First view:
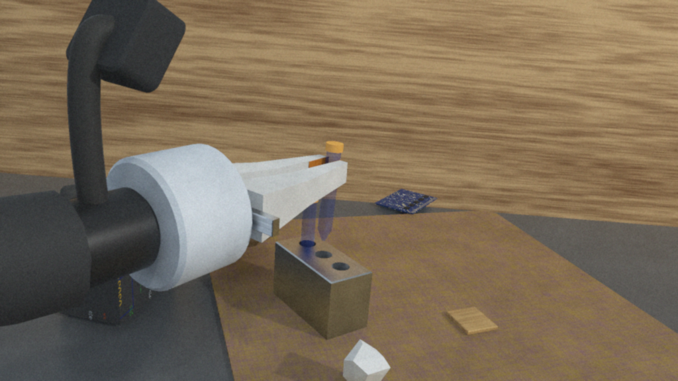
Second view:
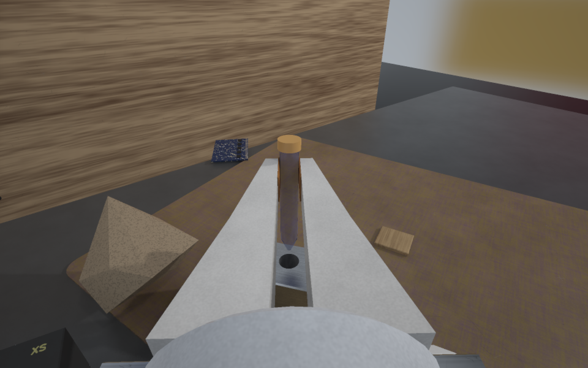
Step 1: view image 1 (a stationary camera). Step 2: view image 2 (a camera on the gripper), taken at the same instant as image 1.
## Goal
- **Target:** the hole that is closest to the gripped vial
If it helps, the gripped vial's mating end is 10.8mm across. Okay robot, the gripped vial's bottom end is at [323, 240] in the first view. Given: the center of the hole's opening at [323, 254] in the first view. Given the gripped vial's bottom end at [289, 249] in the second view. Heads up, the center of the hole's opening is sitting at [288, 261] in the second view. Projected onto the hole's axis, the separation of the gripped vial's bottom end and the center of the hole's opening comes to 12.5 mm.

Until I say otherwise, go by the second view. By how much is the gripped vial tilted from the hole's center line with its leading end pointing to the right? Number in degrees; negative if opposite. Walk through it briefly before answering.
Leading end at [289, 249]
50 mm back along its center line: [289, 182]
If it were straight, that would be at [287, 184]
The difference has a component of 1.4 px to the right
At about 1.73 px/mm, that's 1.4 / 1.73 = 0.8 mm
Its tail end leans asin(0.8 / 50) = 1° that way, so its leading end points to the left
Answer: -1
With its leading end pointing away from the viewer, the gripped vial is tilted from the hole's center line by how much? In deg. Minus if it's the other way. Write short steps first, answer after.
If it were straight, the gripped vial would be seen about 46° from end-on
It's seen about 49° from end-on
Its tail end leans 49 - 46 = 3° away from the viewer, so its leading end points toward the viewer
Answer: -3
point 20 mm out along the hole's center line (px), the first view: [325, 230]
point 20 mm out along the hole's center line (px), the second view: [288, 238]
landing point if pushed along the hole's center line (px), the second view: [289, 262]
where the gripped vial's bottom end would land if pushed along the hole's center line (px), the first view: [322, 255]
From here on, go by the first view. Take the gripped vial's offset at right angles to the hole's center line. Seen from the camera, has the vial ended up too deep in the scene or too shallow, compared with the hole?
Too shallow
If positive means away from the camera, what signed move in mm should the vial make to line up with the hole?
+1.4 mm
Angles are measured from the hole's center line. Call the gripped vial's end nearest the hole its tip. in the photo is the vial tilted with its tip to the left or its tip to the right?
left
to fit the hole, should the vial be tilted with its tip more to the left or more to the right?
right
